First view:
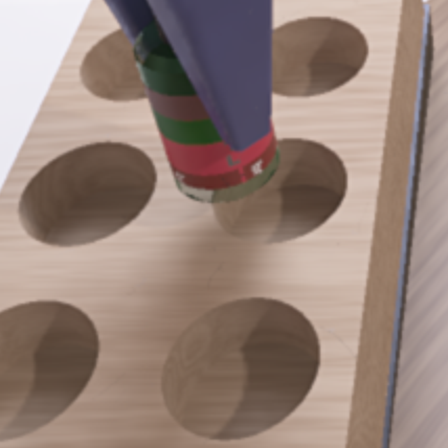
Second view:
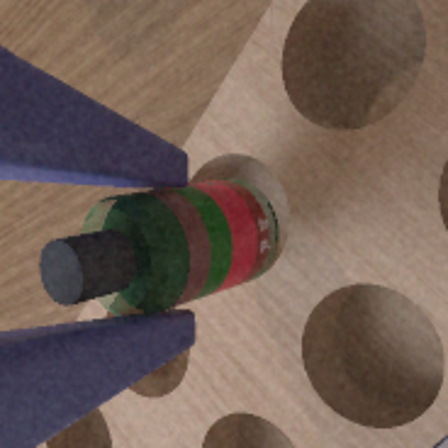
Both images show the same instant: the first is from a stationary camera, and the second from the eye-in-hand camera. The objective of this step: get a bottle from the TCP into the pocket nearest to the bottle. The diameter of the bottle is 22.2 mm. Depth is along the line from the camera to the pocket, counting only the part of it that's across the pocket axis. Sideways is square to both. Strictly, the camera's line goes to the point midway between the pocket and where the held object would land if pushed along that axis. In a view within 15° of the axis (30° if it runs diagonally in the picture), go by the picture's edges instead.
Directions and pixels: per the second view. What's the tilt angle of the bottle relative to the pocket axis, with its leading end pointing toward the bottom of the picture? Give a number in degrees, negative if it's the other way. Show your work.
Leading end at [239, 229]
30 mm back along its center line: [143, 253]
If it were straight, that would be at [148, 239]
The difference has a component of 13.6 px toward the bottom of the picture
At about 5.5 px/mm, that's 13.6 / 5.5 = 2.5 mm
Its back end leans asin(2.5 / 30) = 5° that way, so its leading end points toward the top of the picture
Answer: -5
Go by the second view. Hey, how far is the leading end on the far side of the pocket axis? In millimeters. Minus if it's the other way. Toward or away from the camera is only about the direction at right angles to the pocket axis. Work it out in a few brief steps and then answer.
The second view: leading end at [239, 229], pocket at [231, 218]
The first view: leading end at [229, 172], pocket at [280, 188]
Let g be the gap along the axis, d the offset away from the second view's camera, and s the offset downward in the second view
s ≈ 2.6 mm
In the second view it looks -1.5 mm out along the axis: 0.55 g + 0.83 d - 0.01 s = -1.5
In the first view it looks -9.3 mm across the axis (right is positive): 0.91 d - 0.41 s = -9.3
Solving: g = 11.0 mm, d = -9.0 mm
Answer: -9.0
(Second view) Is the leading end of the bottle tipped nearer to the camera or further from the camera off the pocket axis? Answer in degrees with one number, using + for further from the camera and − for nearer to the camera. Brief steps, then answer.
If it were straight, the bottle would be seen about 33° from end-on
It's seen about 37° from end-on
Its back end leans 37 - 33 = 4° further from the camera, so its leading end points nearer to the camera
Answer: -4
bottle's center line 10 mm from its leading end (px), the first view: [219, 137]
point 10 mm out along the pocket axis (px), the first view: [271, 158]
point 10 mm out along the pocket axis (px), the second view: [207, 220]
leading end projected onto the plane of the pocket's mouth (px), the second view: [265, 227]
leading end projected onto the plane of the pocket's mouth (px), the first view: [239, 204]
